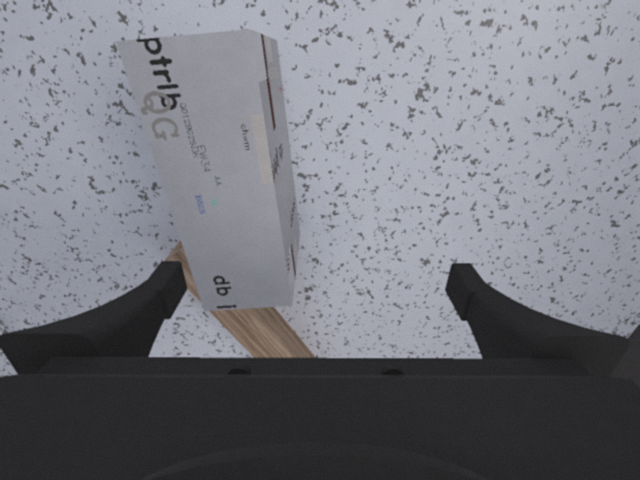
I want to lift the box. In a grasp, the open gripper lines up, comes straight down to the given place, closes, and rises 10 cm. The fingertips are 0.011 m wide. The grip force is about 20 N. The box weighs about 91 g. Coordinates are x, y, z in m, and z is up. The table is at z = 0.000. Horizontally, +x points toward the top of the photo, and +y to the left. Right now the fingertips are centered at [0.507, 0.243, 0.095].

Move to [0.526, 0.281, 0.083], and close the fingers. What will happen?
The fingers miss it, and close on air.
